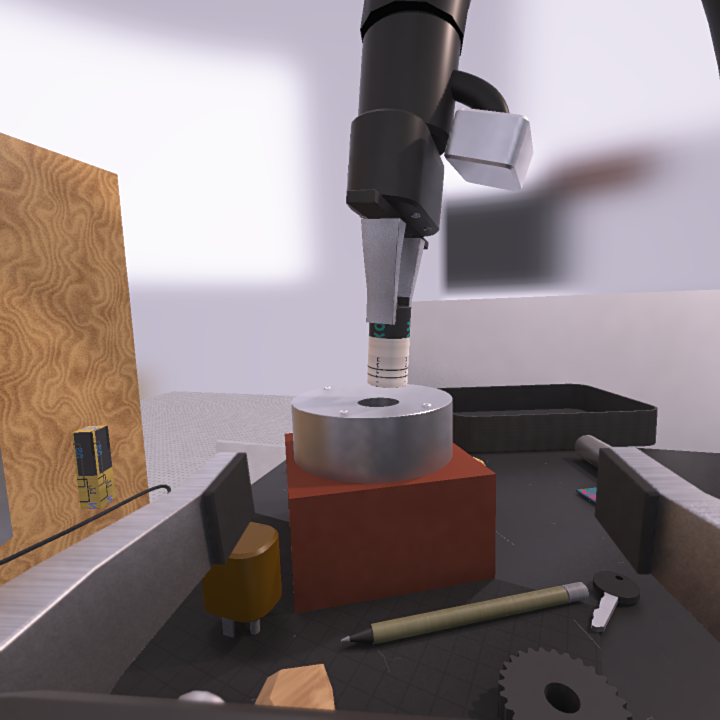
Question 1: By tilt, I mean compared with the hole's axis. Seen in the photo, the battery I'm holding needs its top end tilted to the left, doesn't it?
Yes
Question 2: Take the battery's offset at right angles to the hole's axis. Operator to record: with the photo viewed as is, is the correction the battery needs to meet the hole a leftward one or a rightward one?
Leftward
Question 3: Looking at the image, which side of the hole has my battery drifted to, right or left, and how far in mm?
Right, 5.9 mm
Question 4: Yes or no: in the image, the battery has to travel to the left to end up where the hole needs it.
Yes
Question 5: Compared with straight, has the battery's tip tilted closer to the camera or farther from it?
Farther from the camera.
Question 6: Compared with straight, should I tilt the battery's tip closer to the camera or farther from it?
Closer to the camera.
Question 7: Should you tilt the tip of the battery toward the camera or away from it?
toward
